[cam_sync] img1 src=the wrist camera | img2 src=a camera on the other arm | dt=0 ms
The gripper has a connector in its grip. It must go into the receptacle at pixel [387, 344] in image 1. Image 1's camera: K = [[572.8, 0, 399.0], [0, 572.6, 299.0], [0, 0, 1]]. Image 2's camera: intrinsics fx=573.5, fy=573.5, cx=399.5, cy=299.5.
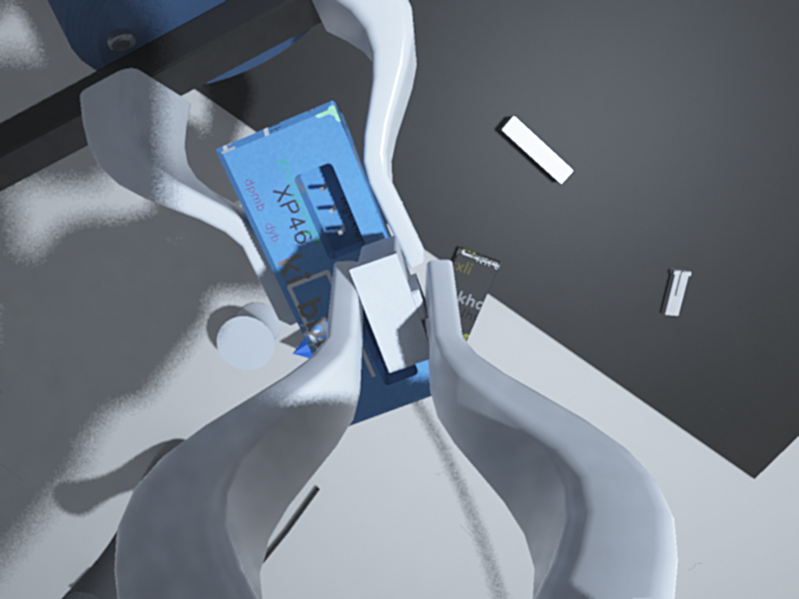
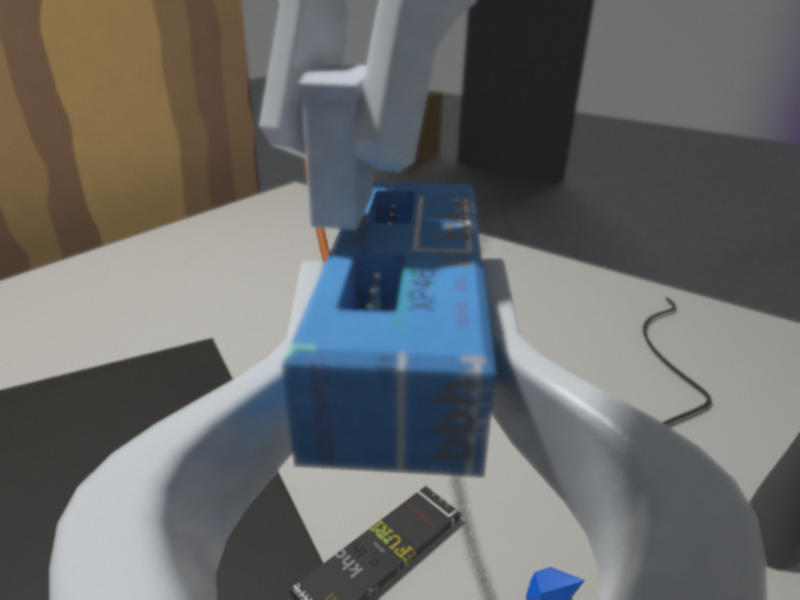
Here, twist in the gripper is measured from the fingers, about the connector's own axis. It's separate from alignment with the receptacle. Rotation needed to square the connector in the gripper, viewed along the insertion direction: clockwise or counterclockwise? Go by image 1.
Clockwise

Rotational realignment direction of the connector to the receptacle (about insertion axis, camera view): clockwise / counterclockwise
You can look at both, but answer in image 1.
counterclockwise

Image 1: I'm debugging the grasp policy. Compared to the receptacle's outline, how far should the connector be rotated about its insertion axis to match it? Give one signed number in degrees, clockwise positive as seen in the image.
-2°

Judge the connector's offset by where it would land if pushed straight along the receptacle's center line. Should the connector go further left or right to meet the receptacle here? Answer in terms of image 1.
left

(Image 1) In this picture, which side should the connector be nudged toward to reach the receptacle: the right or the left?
It should be nudged toward the left.

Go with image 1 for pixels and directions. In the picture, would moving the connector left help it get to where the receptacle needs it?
Yes

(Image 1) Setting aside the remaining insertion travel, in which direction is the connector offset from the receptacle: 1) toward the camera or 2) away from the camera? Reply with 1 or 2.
1

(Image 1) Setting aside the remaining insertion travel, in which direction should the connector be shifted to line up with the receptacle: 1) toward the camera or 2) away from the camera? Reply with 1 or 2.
2

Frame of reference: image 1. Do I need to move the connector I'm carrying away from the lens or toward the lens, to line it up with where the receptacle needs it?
I need to move it away from the lens.
